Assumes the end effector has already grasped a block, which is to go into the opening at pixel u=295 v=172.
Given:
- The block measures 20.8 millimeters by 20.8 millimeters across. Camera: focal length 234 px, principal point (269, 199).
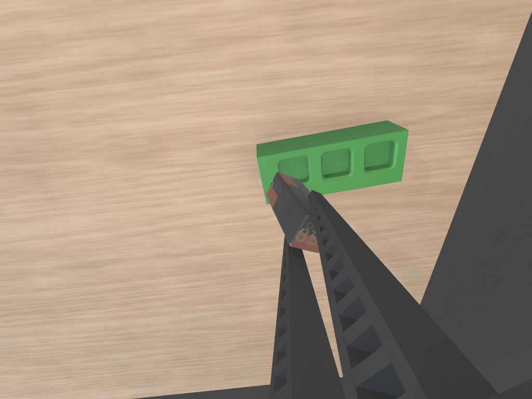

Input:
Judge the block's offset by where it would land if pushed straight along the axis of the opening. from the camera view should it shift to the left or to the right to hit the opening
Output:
to the right

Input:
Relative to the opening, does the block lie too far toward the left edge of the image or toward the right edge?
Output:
It lies too far toward the left edge.

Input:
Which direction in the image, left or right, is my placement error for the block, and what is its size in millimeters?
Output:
Left, 12.3 mm

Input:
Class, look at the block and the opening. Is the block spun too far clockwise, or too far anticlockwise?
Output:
clockwise

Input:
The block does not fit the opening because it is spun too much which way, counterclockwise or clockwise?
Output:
clockwise

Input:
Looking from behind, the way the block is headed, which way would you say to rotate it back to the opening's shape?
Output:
Counterclockwise.

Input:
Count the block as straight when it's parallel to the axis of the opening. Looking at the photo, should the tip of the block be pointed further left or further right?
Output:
It should be pointed further right.

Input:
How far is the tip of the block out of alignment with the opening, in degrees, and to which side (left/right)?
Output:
10 degrees, left

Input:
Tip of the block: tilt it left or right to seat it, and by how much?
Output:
Right by 10°
